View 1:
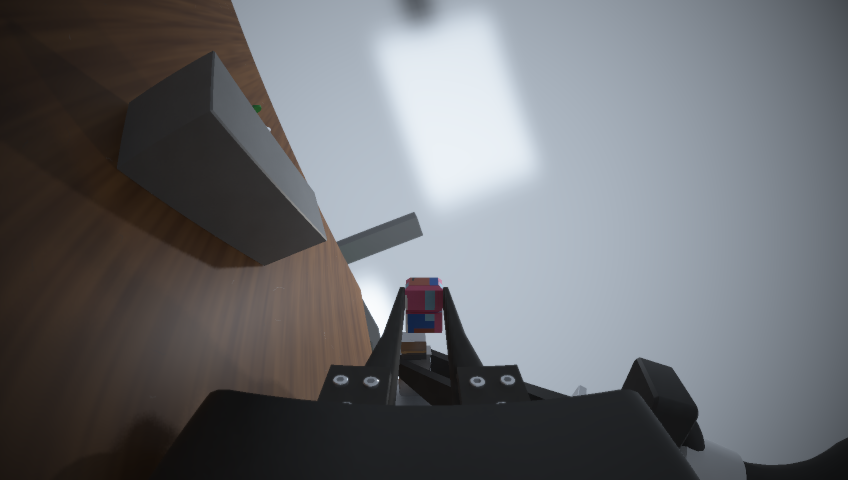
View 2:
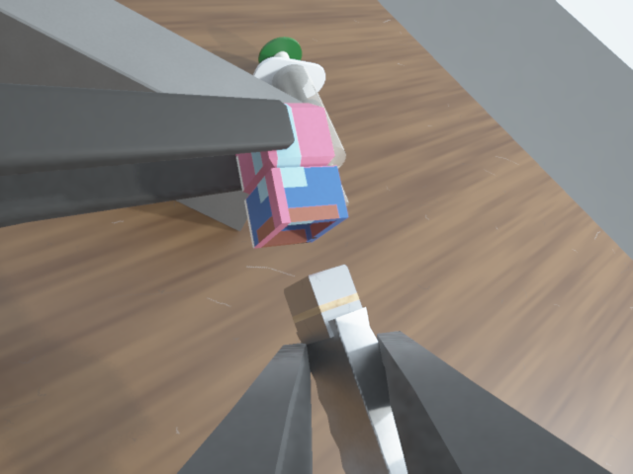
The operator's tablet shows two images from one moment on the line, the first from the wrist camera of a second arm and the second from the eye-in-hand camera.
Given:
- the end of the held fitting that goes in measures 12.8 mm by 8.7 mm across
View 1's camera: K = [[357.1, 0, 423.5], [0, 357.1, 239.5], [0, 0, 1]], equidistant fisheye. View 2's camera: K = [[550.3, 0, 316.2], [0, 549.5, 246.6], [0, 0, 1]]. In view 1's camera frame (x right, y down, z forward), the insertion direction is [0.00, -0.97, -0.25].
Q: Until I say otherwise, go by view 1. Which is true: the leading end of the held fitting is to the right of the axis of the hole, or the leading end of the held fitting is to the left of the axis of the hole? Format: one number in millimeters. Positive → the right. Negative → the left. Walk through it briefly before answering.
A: Tip at x=413, y=336, hole at x=424, y=326
Gap along the axis ≈ 7.9 mm
Pushed straight in, it lands at x=413, y=323
Its miss has a component of 10.8 px to the left
Scale that way ≈ 2.02 px/mm
Offset = 10.8 / 2.02 = 5.3 mm
Answer: -5.3
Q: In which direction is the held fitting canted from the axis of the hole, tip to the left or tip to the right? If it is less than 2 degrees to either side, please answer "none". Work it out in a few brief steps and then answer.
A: Tip at x=413, y=336
50 mm back along its center line: x=415, y=401
If it were straight, that would be at x=414, y=409
The difference has a component of 0.7 px to the right
At about 1.71 px/mm, that's 0.7 / 1.71 = 0.4 mm
Its back end leans asin(0.4 / 50) = 0° that way
Answer: none
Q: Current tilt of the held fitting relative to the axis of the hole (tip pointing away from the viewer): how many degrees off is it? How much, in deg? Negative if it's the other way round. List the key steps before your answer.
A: Tip at x=413, y=336
50 mm back along its center line: x=415, y=401
If it were straight, that would be at x=414, y=409
The difference has a component of 8.2 px away from the viewer
At about 1.08 px/mm, that's 8.2 / 1.08 = 7.6 mm
Its back end leans asin(7.6 / 50) = 9° that way, so its tip points toward the viewer
Answer: -9
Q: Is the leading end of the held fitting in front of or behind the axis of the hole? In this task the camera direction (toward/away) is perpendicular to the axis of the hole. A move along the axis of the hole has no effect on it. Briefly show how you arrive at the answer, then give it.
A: View 1: tip at x=413, y=336, hole at x=424, y=326
View 2: tip at x=313, y=277, hole at x=298, y=233
Let g be the gap along the axis, d the offset away from view 1's camera, and s the offset to the right in view 1
s ≈ -5.3 mm
In view 1 it looks 5.2 mm out along the axis: 0.88 g - 0.47 d - 0.01 s = 5.2
In view 2 it looks 1.2 mm across the axis (right is positive): 0.9 d + 0.43 s = 1.2
Solving: g = 7.9 mm, d = 3.9 mm
Answer: Behind
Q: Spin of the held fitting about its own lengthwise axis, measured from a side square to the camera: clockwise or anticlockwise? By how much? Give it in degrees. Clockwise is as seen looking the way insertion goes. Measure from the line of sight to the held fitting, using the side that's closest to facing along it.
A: 0 degrees
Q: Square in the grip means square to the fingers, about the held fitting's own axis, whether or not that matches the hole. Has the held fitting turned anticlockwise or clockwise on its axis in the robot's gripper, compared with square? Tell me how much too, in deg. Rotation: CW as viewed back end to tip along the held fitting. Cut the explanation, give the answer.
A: 29 degrees clockwise
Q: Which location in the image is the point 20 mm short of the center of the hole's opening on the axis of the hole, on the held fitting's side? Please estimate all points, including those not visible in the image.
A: x=424, y=360
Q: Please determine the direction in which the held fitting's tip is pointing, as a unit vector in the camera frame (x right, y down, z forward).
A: [-0.01, -0.92, -0.39]
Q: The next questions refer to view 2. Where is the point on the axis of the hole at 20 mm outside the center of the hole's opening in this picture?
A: x=319, y=336
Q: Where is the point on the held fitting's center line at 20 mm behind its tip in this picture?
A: x=347, y=372
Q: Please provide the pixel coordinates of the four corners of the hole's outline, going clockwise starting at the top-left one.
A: x=263, y=245, x=287, y=225, x=336, y=220, x=308, y=240
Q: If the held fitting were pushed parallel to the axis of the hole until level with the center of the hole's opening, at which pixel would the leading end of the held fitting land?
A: x=305, y=239
